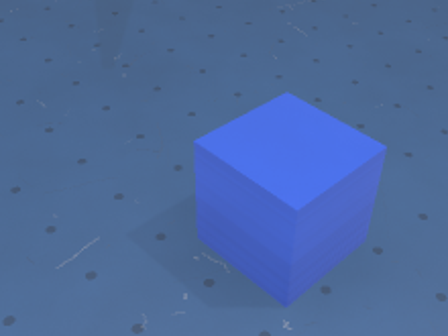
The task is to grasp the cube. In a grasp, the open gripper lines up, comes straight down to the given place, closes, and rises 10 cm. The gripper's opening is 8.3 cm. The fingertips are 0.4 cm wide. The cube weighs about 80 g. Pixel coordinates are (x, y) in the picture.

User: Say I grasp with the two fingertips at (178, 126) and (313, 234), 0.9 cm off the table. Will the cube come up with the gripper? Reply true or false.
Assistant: false
